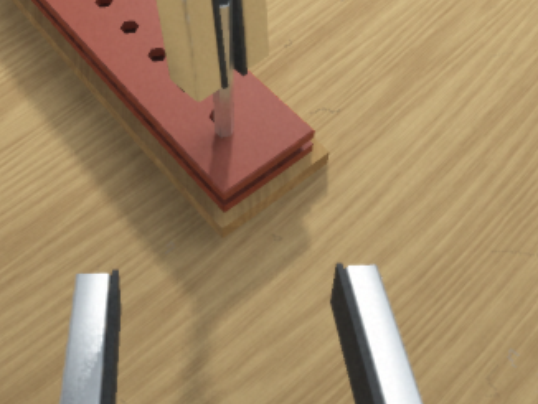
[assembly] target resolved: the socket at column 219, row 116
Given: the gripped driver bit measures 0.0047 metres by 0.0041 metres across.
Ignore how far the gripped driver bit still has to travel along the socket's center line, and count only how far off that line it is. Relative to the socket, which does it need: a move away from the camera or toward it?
away
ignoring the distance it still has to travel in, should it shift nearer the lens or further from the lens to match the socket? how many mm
further from the lens, 4.4 mm
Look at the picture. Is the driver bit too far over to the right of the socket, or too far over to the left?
right
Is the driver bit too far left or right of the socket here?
right
